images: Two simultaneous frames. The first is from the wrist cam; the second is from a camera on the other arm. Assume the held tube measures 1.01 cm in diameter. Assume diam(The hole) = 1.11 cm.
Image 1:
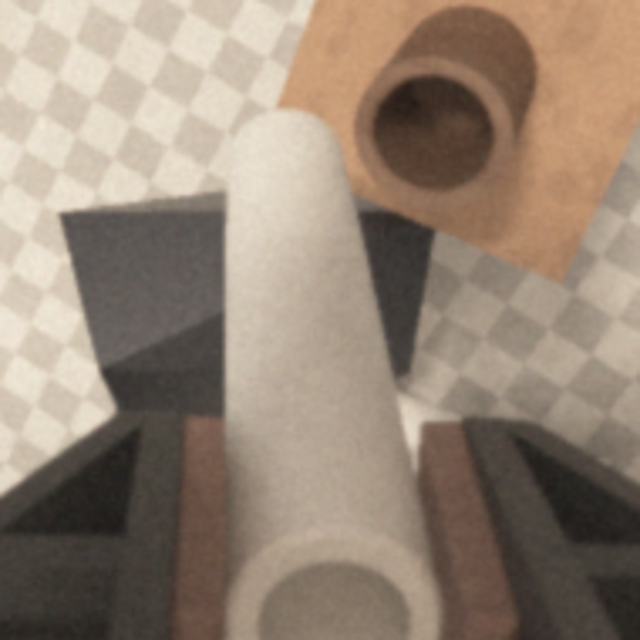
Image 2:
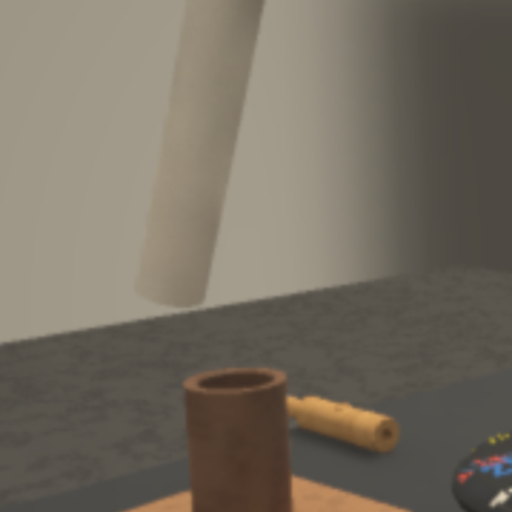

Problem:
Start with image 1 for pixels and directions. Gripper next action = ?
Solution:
Tilt the held tube's rear end 17.7° left, pivoting on its tip. Shift the held tube 10.6 mm right. Then guide it straight in.
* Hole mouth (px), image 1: (432, 134)
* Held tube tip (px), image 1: (285, 164)
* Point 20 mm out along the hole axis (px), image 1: (388, 211)
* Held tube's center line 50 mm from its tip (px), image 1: (322, 515)
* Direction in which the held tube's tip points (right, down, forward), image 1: [0.01, -0.32, 0.95]
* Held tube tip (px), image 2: (169, 293)
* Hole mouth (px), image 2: (235, 379)
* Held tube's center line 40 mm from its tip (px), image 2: (221, 25)
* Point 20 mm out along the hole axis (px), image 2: (227, 244)
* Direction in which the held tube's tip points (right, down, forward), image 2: [-0.27, 0.91, 0.30]
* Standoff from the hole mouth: 12.3 mm
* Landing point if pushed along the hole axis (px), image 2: (175, 374)
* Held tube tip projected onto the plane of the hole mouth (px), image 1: (320, 123)
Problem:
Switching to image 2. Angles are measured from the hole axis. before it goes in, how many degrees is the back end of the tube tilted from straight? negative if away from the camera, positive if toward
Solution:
+11.7°
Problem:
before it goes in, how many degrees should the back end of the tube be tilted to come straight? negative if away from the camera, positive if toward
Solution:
-11.7°
